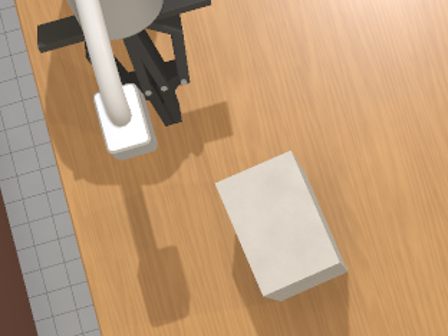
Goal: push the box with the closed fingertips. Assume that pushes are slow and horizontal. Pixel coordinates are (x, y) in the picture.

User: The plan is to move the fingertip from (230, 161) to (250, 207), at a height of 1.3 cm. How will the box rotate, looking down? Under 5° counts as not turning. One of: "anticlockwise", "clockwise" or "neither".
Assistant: anticlockwise
